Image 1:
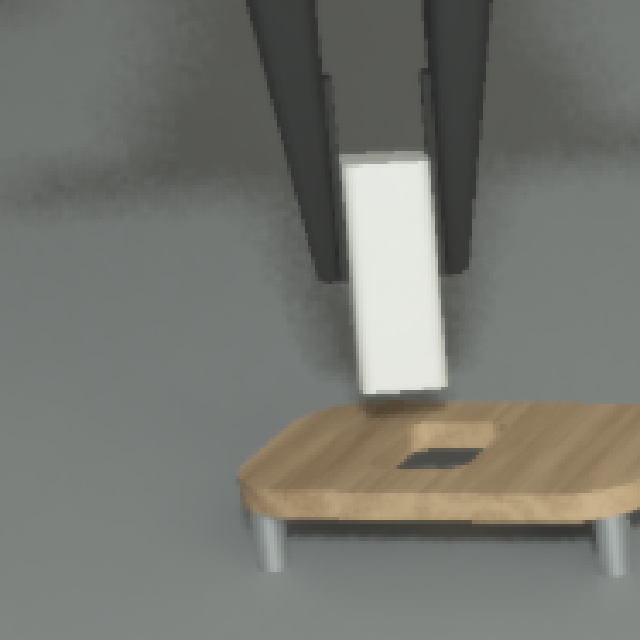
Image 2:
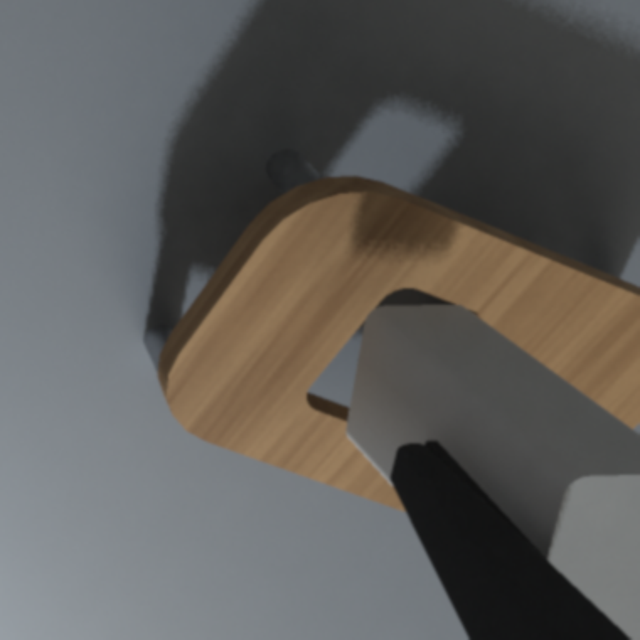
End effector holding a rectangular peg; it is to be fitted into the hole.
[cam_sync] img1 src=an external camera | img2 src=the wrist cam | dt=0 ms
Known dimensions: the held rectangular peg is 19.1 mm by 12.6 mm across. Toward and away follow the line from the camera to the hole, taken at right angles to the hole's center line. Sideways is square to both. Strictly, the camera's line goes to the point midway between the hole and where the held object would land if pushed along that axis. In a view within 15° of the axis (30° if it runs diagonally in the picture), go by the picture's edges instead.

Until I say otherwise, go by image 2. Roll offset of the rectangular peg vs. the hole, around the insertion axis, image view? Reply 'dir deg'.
ccw 23.5

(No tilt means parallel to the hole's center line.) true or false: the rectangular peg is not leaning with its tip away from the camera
false

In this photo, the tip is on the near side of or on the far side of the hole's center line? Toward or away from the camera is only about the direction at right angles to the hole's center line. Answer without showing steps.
near side

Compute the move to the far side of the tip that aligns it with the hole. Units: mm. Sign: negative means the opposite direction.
6.5

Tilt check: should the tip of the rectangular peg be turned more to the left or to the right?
right

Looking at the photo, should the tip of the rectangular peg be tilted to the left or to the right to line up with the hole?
To the right.
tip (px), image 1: (401, 381)
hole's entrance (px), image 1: (438, 445)
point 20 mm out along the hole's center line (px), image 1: (423, 317)
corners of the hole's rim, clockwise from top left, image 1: (363, 468), (413, 421), (510, 422), (463, 469)
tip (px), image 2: (406, 375)
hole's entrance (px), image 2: (393, 362)
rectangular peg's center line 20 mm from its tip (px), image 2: (515, 473)
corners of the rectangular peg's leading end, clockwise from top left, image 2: (367, 306), (472, 304), (443, 440), (343, 442)
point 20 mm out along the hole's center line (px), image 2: (478, 471)
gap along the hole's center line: 8.9 mm
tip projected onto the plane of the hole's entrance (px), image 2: (372, 331)
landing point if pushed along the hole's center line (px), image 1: (408, 438)
